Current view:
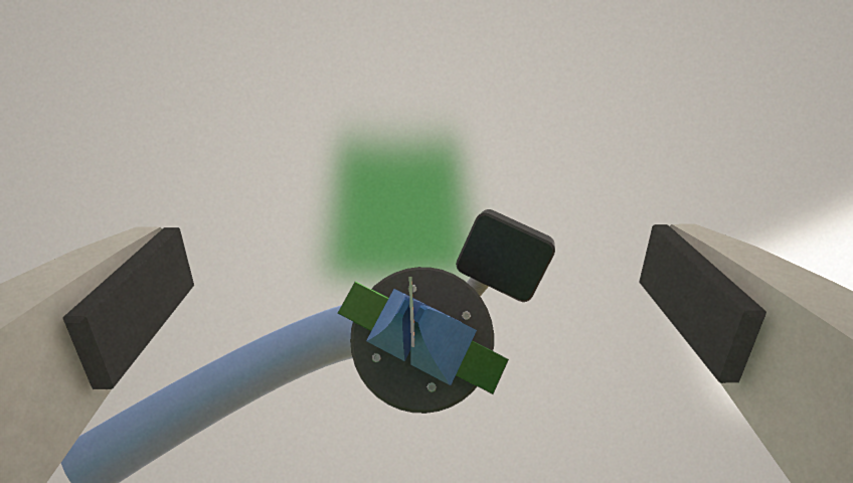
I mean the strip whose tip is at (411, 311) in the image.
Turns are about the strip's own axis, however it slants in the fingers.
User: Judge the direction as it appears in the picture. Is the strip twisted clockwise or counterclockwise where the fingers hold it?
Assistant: counterclockwise

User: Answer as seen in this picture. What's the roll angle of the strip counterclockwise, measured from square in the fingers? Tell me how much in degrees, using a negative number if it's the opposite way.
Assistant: 29.2

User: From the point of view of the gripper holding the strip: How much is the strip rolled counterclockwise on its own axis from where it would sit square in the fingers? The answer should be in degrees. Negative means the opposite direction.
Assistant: -29.2
